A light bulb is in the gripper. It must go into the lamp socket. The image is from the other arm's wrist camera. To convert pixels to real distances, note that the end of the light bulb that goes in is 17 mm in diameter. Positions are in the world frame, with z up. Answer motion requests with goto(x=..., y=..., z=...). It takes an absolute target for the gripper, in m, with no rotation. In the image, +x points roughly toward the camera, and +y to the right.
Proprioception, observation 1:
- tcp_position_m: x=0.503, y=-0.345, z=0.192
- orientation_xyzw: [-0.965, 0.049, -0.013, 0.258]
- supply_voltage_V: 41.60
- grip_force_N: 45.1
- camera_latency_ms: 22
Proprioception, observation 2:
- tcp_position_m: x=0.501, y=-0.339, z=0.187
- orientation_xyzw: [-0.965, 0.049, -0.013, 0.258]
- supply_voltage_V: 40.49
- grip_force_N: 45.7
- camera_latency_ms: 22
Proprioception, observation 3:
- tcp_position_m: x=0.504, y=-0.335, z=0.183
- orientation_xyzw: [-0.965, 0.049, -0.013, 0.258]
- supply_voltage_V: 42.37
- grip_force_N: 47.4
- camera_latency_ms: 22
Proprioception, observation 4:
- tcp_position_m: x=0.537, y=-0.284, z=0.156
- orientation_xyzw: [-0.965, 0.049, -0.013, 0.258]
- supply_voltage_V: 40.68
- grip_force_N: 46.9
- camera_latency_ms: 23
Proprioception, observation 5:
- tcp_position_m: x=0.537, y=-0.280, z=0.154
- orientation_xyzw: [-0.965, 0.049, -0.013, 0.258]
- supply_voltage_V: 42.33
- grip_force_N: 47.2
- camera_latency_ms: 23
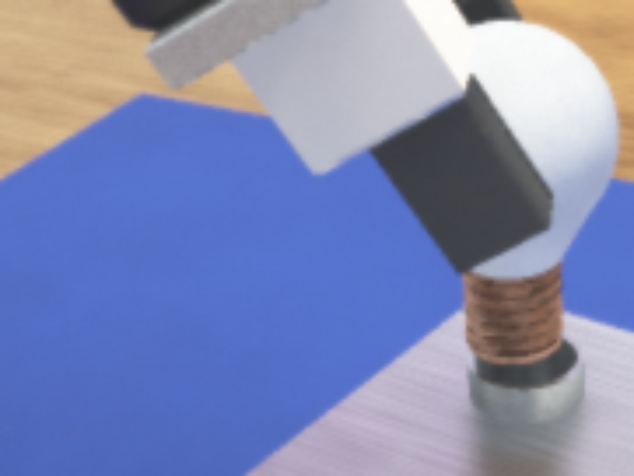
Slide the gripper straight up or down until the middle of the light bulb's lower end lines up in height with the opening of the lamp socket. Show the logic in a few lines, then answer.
Now at x=0.537, y=-0.280, z=0.154
Move by x=0.000, y=0.000, z=-0.004
x: 0.537 + 0.000 = 0.537
y: -0.280 + 0.000 = -0.280
z: 0.154 - 0.004 = 0.150
=> goto(x=0.537, y=-0.280, z=0.150)
